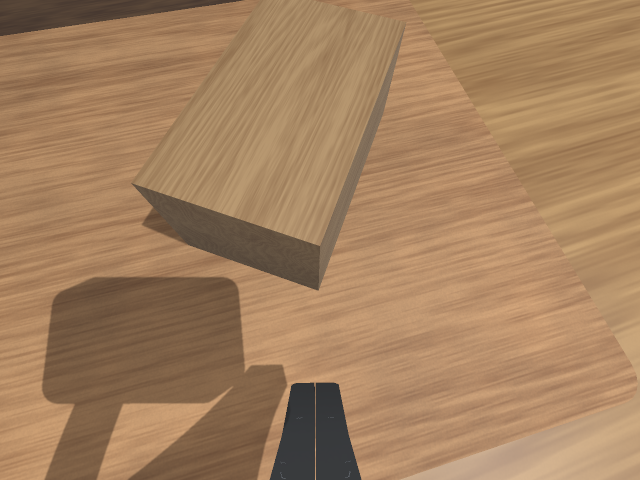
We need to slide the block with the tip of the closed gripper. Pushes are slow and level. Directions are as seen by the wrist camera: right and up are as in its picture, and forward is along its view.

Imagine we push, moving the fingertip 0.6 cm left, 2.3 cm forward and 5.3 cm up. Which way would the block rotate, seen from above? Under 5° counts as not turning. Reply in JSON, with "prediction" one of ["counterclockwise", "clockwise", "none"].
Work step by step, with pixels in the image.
The push goes from (315, 392) to (299, 206).
In the image, it goes mostly up.
The center of mass is at (292, 138). Projected to the push's height, it's at (289, 107).
The push's line passes through the center of mass.
Pushing up, through the center of mass, slides it with almost no turn.
Answer: {"prediction": "none"}

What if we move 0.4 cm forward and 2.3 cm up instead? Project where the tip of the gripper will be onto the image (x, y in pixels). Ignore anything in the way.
(315, 303)

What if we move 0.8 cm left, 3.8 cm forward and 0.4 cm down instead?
(295, 356)

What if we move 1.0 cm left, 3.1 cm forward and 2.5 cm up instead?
(290, 284)

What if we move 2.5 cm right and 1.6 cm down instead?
(406, 451)

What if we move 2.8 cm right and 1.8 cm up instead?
(420, 326)
